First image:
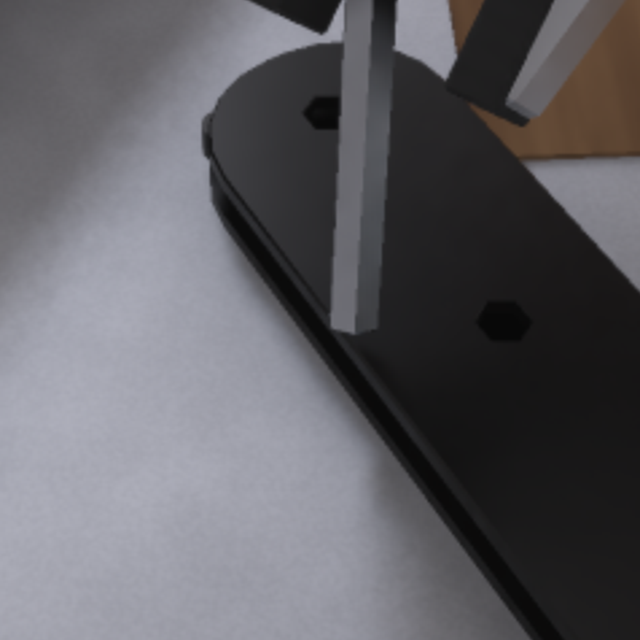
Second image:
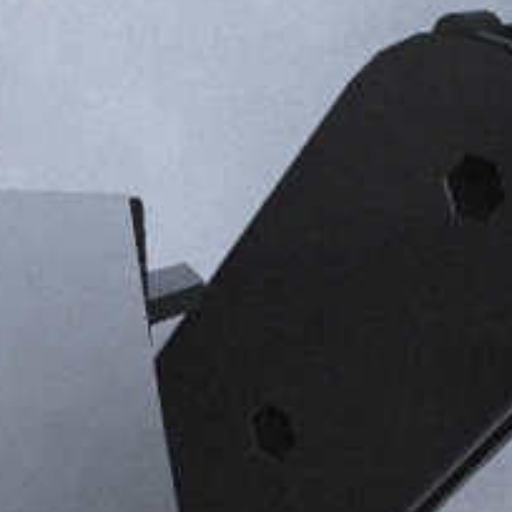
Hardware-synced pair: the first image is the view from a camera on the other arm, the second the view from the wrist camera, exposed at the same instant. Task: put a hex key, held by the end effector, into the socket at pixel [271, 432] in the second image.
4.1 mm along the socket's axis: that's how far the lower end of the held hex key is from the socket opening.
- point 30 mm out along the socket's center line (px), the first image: (534, 149)
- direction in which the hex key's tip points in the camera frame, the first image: [0.00, 0.90, 0.44]

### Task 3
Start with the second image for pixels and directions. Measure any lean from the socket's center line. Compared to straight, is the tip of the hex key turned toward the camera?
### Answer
No

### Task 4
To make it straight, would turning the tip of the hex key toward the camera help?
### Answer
Yes
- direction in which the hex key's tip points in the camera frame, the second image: [0.42, -0.09, 0.90]
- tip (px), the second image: (181, 287)
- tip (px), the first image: (353, 324)
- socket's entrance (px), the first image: (503, 320)
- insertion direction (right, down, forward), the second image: [0.77, -0.17, 0.62]
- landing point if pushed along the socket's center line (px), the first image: (351, 345)
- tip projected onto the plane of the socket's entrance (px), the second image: (206, 281)
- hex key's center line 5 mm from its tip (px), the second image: (166, 292)
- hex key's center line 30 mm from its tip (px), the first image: (366, 81)

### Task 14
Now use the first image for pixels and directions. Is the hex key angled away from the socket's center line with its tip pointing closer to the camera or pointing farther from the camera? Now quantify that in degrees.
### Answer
closer, 26.3°

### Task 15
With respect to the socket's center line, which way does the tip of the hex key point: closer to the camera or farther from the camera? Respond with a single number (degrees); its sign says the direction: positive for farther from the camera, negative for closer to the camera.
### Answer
-26.3
